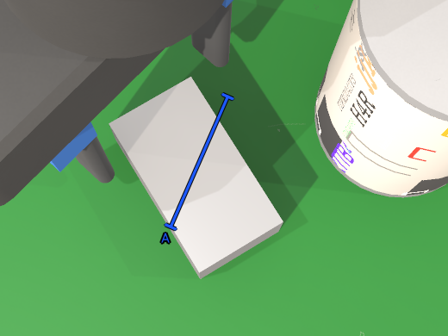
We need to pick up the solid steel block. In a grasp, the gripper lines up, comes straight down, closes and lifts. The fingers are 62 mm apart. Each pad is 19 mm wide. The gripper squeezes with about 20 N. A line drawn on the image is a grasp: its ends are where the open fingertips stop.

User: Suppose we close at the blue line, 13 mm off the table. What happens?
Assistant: A finger hits the solid steel block on the way in.
